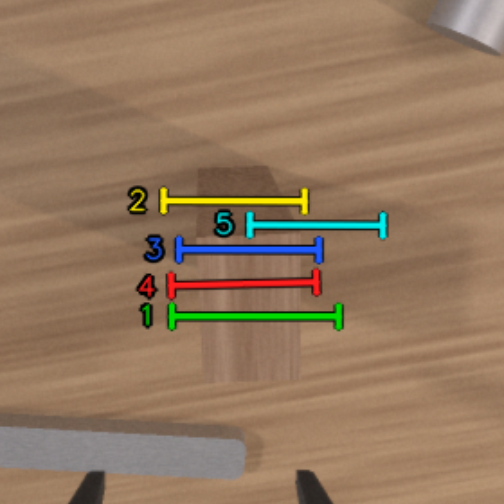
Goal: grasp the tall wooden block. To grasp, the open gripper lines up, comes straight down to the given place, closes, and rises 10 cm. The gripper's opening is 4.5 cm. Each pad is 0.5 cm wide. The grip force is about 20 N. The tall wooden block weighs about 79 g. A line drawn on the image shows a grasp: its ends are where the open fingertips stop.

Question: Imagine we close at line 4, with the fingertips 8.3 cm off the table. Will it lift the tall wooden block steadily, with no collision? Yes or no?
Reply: Yes
